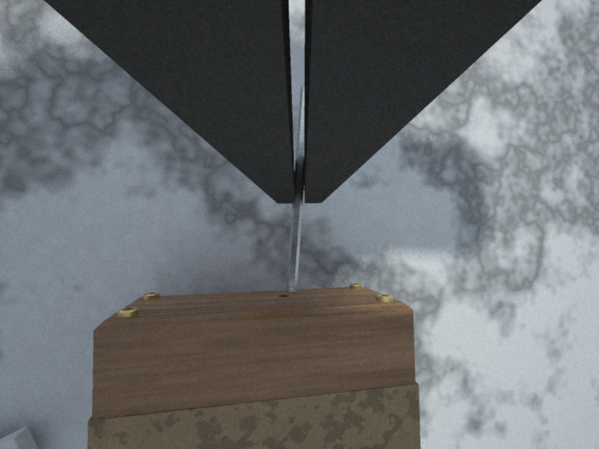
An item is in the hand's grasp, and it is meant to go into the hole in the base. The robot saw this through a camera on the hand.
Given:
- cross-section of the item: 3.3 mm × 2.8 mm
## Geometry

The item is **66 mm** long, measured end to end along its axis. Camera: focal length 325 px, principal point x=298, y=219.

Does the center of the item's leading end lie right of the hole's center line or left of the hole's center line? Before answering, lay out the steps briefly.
Tip at x=291, y=292, hole at x=283, y=296
Gap along the axis ≈ 1.6 mm
Pushed straight in, it lands at x=291, y=297
Its miss has a component of 7.7 px right
Scale that way ≈ 3.28 px/mm
Offset = 7.7 / 3.28 = 2.3 mm
So: right
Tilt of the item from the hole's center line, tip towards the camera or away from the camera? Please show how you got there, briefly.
If it were straight, the item would be seen about 80° from end-on
It's seen about 85° from end-on
Its back end leans 85 - 80 = 5° away from the camera, so its tip points towards the camera
So: towards
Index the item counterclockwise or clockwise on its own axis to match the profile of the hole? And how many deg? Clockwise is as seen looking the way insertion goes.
Hard to tell from this view: somewhere between 2 degrees counterclockwise and 46 degrees counterclockwise. A closer look or another angle would help.
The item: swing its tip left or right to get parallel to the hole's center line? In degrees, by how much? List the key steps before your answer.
Tip at x=291, y=292
50 mm back along its center line: x=302, y=134
If it were straight, that would be at x=289, y=129
The difference has a component of 13.6 px right
At about 3.17 px/mm, that's 13.6 / 3.17 = 4.3 mm
Its back end leans asin(4.3 / 50) = 5° that way, so its tip points left
So: right, 5 degrees
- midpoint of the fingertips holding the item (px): x=299, y=188
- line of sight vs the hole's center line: 80 degrees
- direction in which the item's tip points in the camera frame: [-0.07, 0.99, -0.13]
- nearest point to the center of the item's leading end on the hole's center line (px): x=283, y=290
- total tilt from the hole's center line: 7 degrees
